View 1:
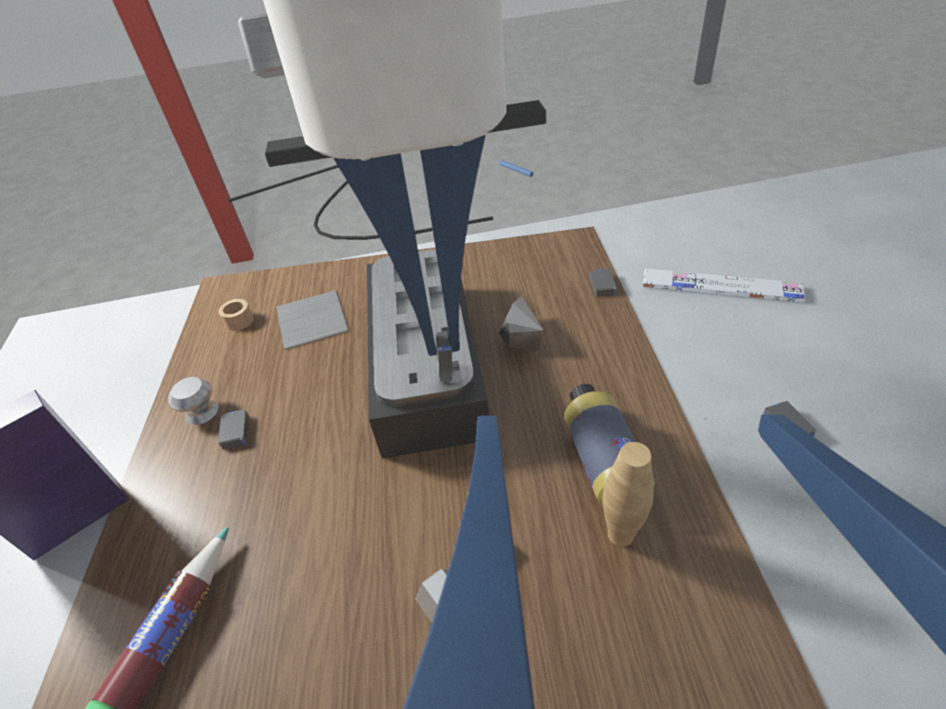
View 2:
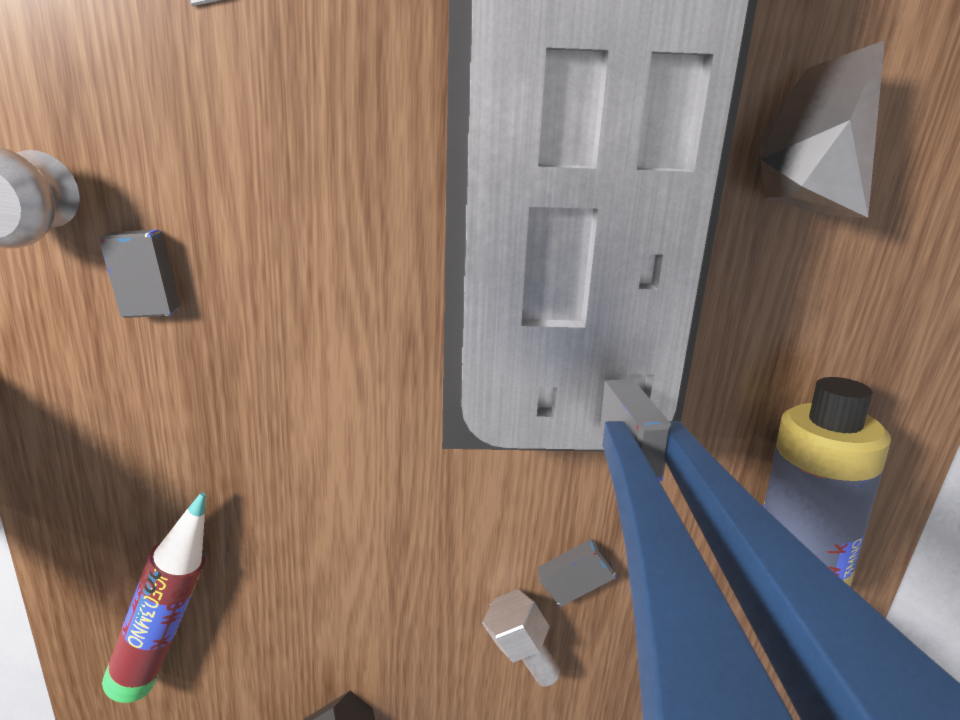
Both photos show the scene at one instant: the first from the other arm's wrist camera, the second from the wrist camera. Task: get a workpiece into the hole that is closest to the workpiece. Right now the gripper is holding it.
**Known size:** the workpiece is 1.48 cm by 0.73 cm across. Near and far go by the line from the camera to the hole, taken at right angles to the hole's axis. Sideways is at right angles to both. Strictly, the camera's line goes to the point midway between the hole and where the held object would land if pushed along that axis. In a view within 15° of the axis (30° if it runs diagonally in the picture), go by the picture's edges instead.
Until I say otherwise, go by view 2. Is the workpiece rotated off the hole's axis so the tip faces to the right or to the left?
Left

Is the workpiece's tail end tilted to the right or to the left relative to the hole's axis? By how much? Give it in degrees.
Right, 5.2°

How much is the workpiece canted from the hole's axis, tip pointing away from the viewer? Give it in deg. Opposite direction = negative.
-3.2

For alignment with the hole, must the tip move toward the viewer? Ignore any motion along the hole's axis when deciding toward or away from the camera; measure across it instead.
No

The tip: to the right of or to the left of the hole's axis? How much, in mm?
Left, 3.8 mm

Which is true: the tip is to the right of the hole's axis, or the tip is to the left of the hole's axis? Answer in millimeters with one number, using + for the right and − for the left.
-3.8
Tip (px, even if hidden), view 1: (444, 372)
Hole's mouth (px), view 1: (451, 371)
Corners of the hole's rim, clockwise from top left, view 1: (442, 362), (458, 360), (461, 381), (445, 383)
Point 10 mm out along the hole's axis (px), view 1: (449, 359)
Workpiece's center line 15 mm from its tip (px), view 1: (443, 353)
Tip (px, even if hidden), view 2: (614, 404)
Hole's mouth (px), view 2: (631, 403)
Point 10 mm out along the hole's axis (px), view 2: (642, 422)
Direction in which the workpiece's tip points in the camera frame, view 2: [-0.13, -0.38, 0.91]
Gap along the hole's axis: 0.5 mm
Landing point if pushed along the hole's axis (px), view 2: (614, 403)
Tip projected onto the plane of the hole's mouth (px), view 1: (444, 373)
